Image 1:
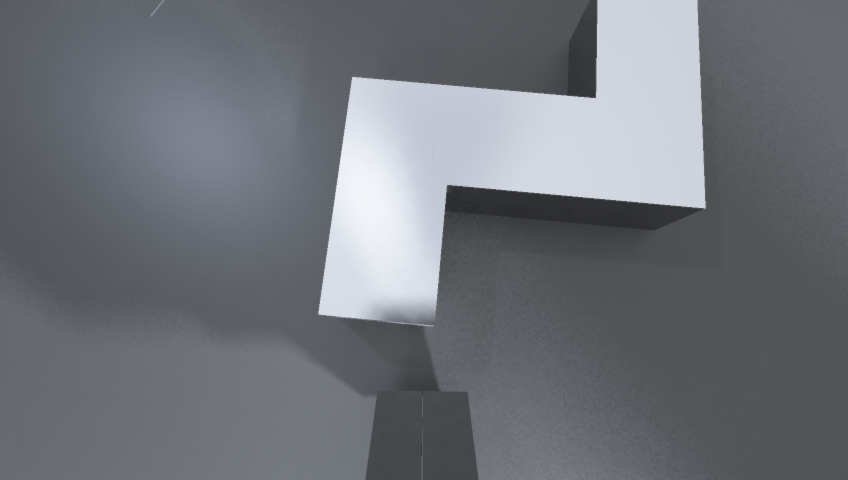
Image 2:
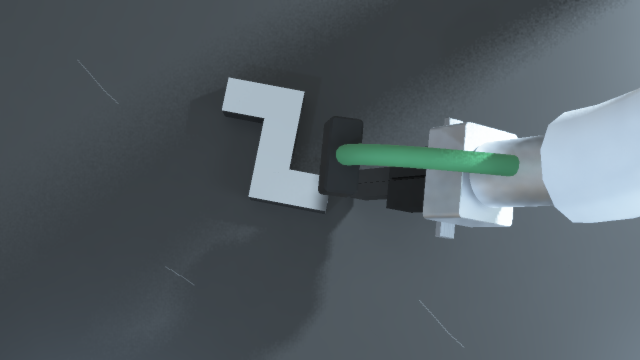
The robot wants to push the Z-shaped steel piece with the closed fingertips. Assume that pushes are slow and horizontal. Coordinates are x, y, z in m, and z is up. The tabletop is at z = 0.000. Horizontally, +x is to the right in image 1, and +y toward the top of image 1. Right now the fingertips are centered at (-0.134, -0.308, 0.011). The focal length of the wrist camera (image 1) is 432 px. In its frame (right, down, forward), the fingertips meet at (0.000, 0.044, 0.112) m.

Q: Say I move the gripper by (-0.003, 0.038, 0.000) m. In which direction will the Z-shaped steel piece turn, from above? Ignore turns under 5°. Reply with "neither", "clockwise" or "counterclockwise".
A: clockwise

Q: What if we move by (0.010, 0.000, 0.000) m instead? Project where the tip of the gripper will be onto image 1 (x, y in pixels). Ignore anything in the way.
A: (459, 410)

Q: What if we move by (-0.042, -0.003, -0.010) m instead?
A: (272, 415)

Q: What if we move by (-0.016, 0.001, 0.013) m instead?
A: (352, 414)
